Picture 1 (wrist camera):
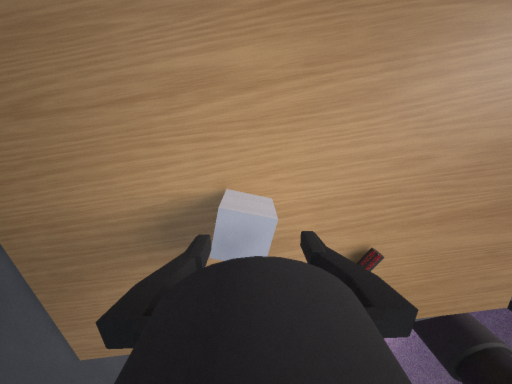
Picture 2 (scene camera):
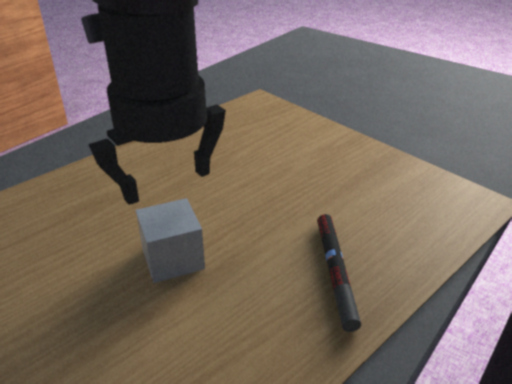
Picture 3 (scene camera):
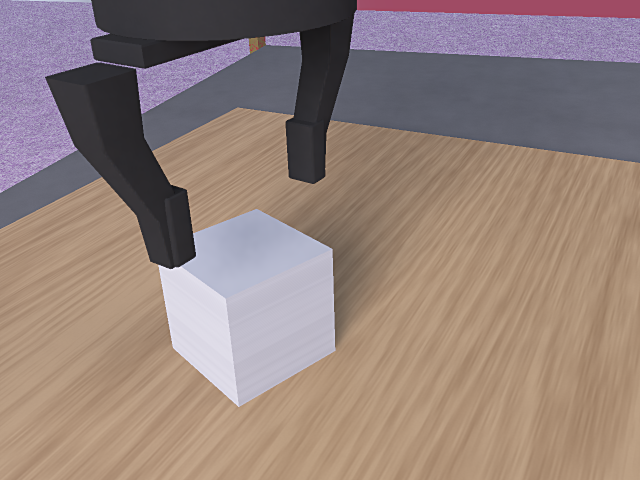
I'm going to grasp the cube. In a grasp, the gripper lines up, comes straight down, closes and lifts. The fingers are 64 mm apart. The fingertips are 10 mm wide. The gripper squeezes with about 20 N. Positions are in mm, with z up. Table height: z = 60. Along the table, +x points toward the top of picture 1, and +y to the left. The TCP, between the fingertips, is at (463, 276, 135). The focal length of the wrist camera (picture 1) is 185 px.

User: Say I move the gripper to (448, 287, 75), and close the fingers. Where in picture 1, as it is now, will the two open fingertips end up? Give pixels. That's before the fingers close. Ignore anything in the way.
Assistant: (213, 221) and (274, 219)

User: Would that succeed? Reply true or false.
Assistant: true

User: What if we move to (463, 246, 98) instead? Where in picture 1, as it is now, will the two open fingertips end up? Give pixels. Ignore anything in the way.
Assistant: (252, 218) and (322, 216)

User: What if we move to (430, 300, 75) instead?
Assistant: (202, 236) and (261, 234)
